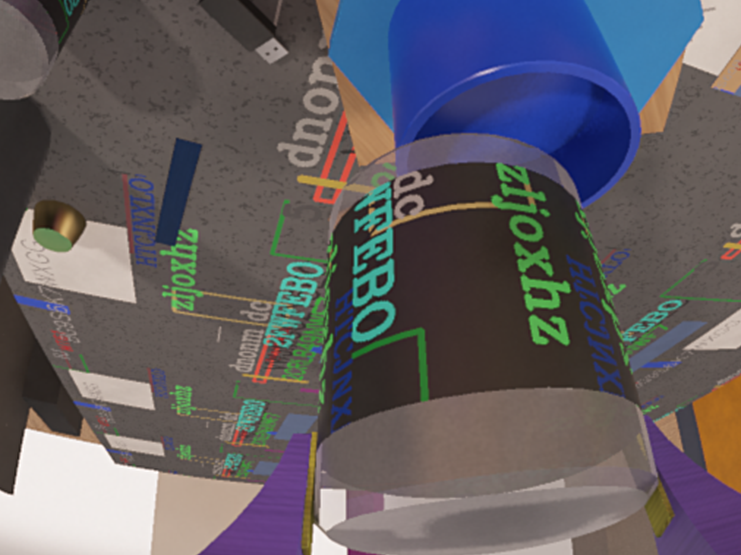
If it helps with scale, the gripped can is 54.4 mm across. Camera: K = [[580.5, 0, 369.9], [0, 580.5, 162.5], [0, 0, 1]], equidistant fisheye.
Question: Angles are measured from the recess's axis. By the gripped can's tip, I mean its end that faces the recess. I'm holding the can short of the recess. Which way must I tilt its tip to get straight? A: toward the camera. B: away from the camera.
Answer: A
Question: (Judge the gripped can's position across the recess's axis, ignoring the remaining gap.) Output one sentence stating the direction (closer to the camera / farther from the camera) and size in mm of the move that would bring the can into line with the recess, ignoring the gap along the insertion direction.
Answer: Move it 9.0 mm farther from the camera.
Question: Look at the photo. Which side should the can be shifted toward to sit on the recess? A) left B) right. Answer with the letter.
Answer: B
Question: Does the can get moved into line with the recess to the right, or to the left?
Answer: right
